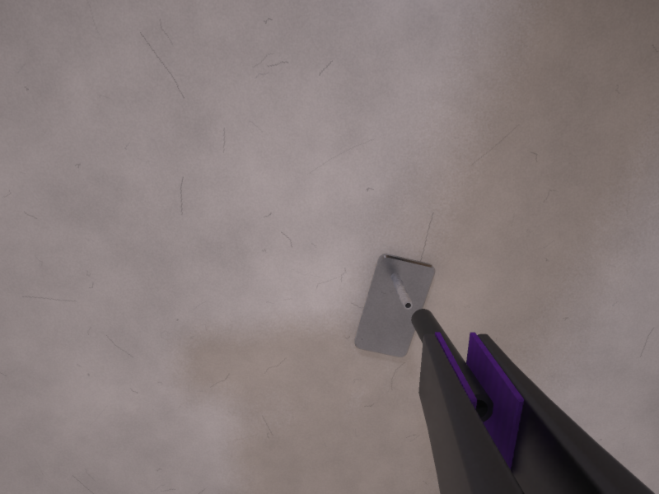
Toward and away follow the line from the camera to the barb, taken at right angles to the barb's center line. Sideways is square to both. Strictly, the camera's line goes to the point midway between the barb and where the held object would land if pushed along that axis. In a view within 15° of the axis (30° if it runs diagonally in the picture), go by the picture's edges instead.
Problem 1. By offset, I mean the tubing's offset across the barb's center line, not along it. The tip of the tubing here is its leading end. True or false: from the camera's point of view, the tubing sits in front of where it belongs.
True
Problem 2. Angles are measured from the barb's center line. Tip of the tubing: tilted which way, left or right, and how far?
2° to the left
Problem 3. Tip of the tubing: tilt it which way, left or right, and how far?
2° to the right
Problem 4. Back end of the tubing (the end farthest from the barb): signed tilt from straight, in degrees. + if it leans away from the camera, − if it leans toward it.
-2°
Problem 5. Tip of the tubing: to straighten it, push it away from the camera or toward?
Toward
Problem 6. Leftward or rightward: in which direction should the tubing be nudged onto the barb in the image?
Leftward
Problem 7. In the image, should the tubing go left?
Yes
